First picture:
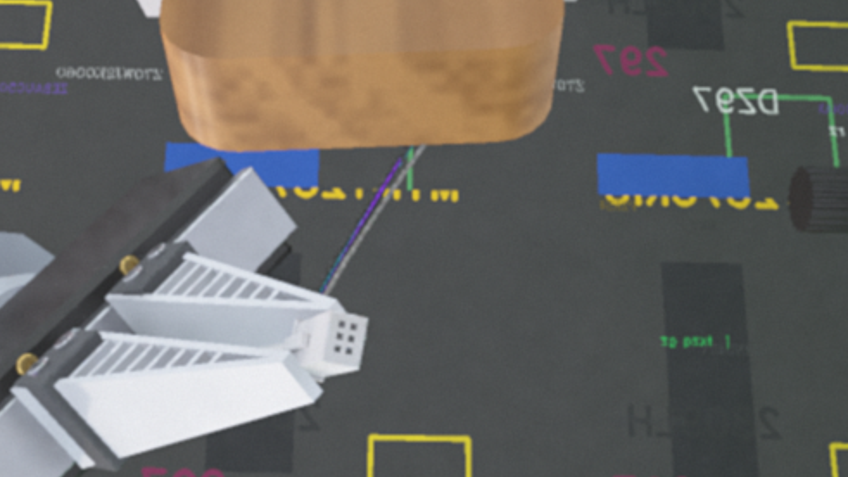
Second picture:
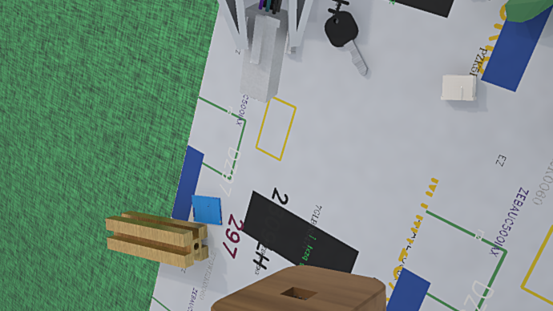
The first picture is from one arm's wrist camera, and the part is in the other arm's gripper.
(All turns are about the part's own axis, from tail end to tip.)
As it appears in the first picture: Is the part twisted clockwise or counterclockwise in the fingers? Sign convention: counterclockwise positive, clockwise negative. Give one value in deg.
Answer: 32
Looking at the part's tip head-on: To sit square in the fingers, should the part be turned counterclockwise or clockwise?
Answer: Clockwise
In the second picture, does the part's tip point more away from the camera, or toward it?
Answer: Away
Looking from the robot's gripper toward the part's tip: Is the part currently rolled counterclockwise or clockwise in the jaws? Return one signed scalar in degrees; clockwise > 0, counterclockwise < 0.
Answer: 32
